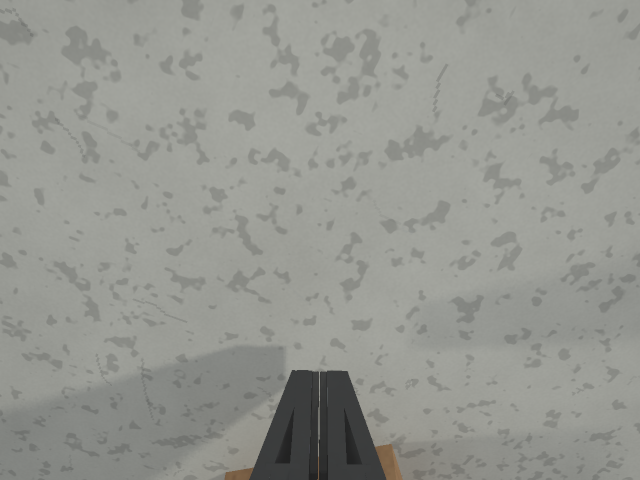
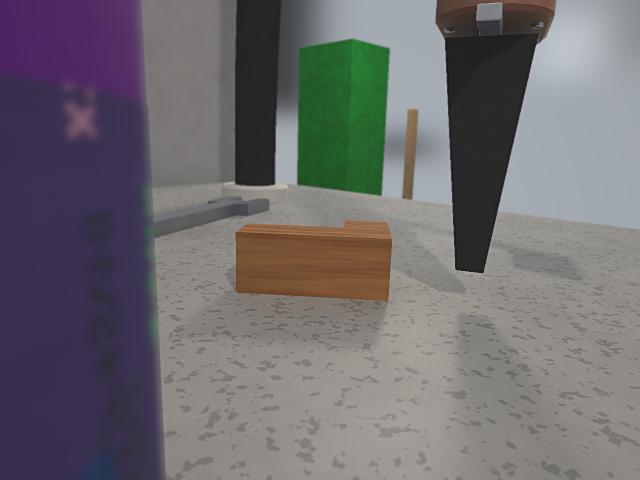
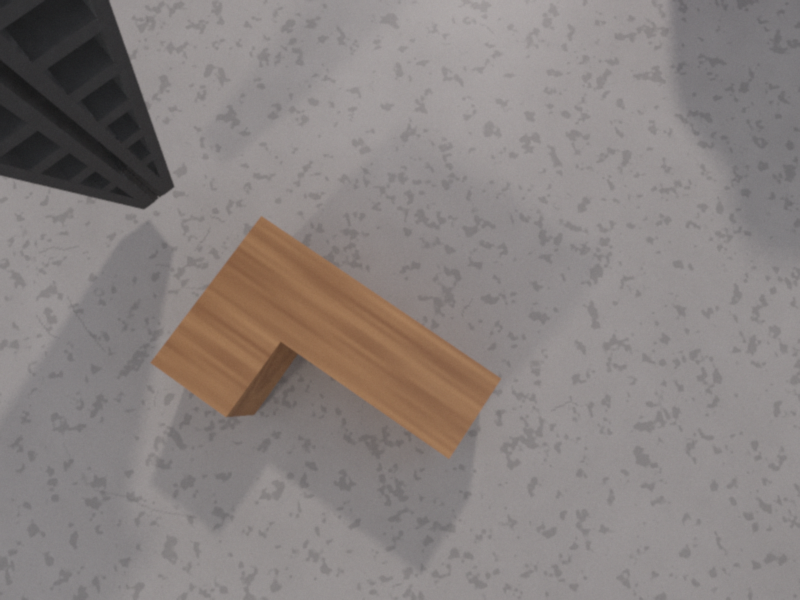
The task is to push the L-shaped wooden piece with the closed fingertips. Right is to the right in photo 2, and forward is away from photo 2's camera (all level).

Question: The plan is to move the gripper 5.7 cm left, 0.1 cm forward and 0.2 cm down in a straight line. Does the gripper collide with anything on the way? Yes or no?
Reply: Yes
